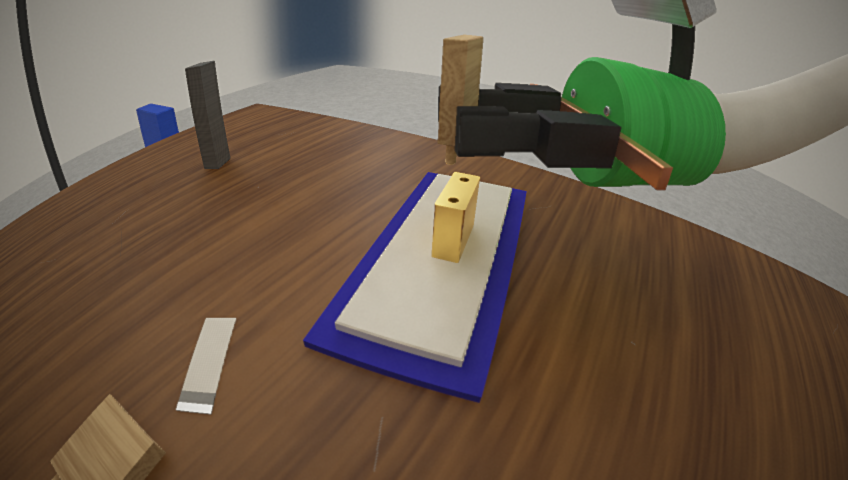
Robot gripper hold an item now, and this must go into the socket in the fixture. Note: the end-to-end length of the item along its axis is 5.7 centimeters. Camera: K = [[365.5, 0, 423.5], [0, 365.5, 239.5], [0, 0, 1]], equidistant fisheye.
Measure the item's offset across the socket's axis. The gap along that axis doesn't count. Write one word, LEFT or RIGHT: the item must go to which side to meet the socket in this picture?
RIGHT
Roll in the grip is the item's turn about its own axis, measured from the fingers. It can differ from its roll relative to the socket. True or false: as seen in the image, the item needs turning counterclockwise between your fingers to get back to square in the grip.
True
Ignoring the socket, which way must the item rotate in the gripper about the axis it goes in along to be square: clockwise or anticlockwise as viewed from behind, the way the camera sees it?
anticlockwise
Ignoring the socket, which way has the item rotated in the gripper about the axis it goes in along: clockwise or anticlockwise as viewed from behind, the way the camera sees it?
clockwise
